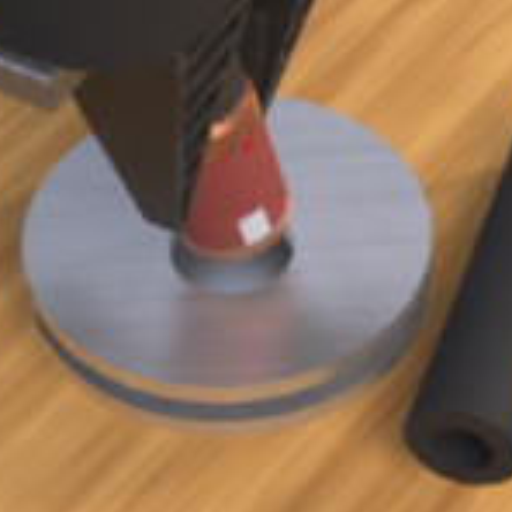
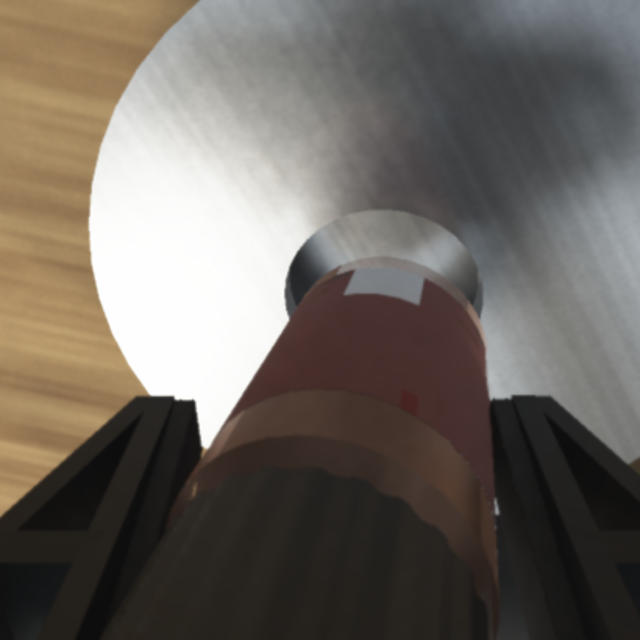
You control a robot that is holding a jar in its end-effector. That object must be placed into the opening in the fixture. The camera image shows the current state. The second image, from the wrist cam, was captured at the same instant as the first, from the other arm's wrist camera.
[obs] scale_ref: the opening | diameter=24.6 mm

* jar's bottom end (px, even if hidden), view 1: (238, 223)
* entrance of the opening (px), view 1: (231, 246)
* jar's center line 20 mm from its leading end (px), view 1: (212, 154)
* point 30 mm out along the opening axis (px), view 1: (224, 133)
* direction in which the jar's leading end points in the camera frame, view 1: [0.20, 0.74, 0.64]
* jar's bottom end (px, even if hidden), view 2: (388, 341)
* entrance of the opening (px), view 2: (382, 299)
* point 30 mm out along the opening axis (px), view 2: (380, 509)
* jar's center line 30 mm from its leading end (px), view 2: (335, 542)
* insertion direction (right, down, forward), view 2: [0.06, -0.37, 0.93]
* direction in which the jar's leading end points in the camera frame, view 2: [0.19, -0.21, 0.96]
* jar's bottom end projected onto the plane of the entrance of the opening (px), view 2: (388, 310)
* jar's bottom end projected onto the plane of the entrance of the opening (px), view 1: (240, 246)

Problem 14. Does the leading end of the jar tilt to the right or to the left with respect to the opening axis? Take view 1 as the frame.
right

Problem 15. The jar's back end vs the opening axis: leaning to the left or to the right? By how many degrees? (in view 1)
left, 12°

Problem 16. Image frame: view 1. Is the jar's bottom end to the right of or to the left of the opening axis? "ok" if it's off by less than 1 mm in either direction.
right

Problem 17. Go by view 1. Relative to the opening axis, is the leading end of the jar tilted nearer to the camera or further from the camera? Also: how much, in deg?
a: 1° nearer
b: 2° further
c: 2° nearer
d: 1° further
b

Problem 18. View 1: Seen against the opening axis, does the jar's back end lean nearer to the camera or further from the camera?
nearer
